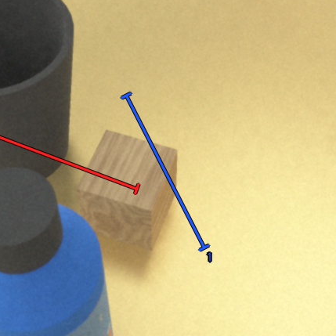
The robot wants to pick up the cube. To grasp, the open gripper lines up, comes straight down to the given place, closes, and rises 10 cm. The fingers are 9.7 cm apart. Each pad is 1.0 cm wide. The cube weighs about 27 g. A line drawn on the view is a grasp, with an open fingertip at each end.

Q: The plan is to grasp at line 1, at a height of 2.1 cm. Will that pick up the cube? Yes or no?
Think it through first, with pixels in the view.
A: Open fingertips: (126, 95) and (204, 247)
Way in: clear.
The fingers overlap it by 1.5 cm from their tips.
They meet a corner or a slope.
That's too steep for friction to hold.
Answer: No
